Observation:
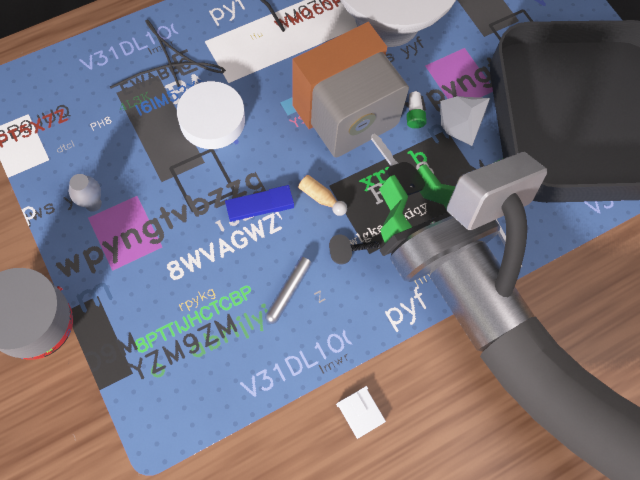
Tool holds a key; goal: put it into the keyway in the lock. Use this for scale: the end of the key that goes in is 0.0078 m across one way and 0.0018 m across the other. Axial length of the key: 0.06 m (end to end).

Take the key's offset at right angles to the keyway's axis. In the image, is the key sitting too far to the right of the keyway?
Yes
